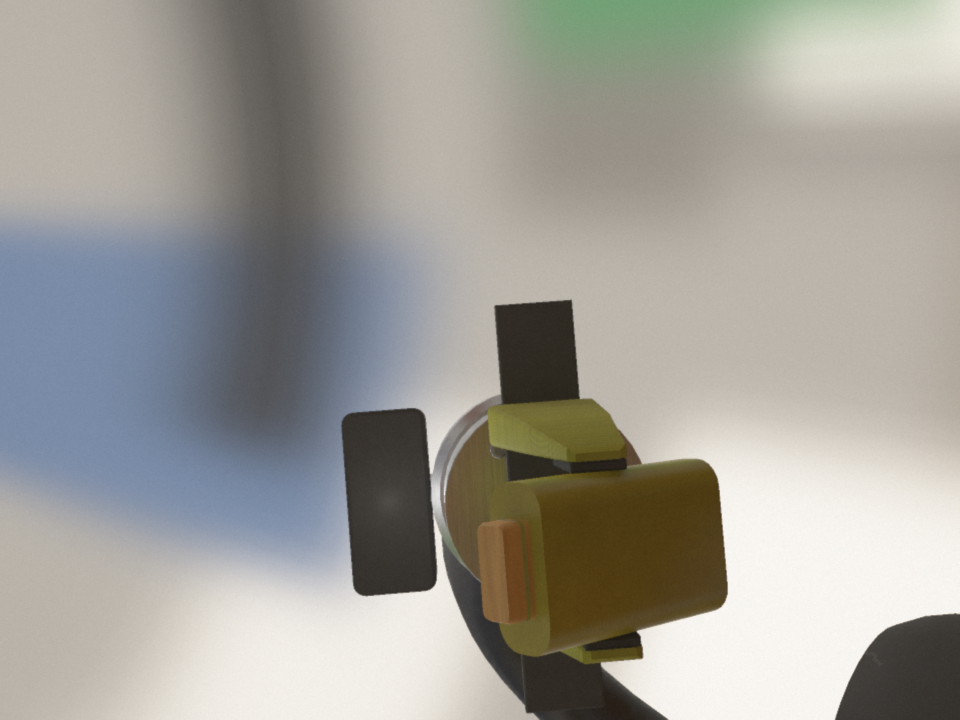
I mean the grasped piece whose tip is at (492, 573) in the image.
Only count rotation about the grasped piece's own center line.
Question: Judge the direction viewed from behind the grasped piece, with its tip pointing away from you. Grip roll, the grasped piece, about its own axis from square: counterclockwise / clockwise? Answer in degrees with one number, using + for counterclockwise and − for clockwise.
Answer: 0
